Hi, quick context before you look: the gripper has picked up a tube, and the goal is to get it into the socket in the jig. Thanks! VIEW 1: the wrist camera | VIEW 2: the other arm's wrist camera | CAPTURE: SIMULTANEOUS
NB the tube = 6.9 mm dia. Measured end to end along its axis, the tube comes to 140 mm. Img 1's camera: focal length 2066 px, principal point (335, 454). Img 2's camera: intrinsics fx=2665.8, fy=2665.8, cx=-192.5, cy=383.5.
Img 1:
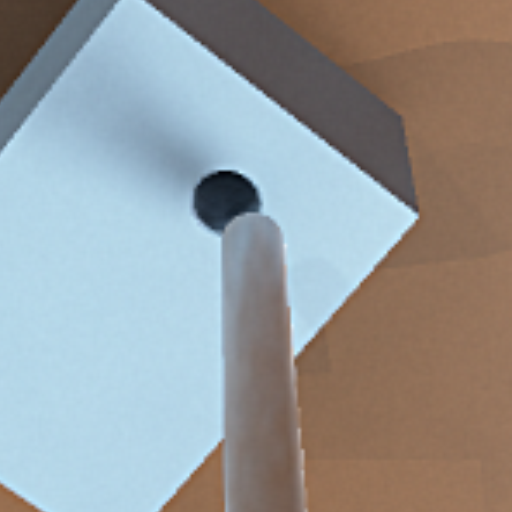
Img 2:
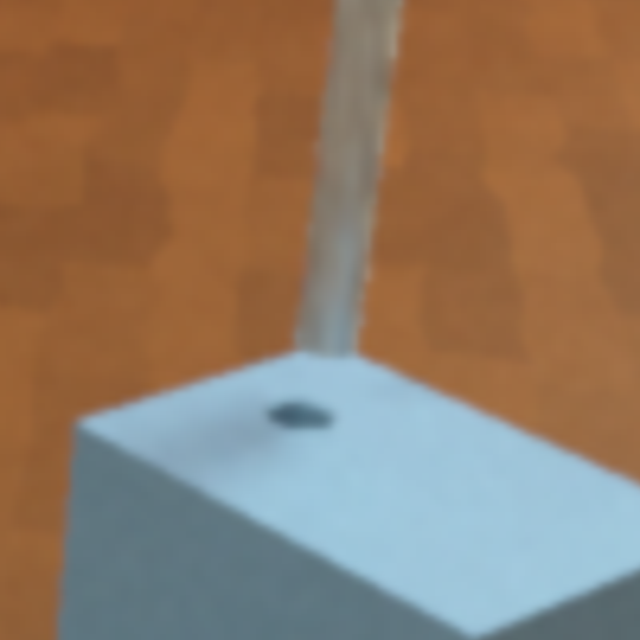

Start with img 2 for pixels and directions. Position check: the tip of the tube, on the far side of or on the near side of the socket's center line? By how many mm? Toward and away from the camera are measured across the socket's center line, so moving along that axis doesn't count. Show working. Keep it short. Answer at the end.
Img 2: tip at (325, 346), socket at (300, 414)
Img 1: tip at (252, 242), socket at (226, 203)
Let g be the gap along the axis, d the offset away from img 2's camera, and s the offset to the right in img 2
s ≈ 1.8 mm
In img 2 it looks 8.0 mm out along the axis: 0.91 g + 0.41 d = 8.0
In img 1 it looks 3.1 mm across the axis (right is positive): 1.0 d + 0.09 s = 3.1
Solving: g = 7.5 mm, d = 2.9 mm
=> Far side, 2.9 mm
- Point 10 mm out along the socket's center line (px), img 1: (224, 236)
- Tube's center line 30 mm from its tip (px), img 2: (357, 90)
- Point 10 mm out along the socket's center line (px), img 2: (310, 333)
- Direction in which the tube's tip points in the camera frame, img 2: [-0.04, 0.92, 0.39]
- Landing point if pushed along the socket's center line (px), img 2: (318, 406)
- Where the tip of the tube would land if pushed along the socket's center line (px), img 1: (253, 217)
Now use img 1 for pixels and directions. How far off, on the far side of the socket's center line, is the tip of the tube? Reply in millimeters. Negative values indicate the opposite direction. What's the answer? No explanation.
1.6
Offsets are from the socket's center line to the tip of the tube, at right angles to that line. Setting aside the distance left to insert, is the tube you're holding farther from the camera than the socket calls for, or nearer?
Farther
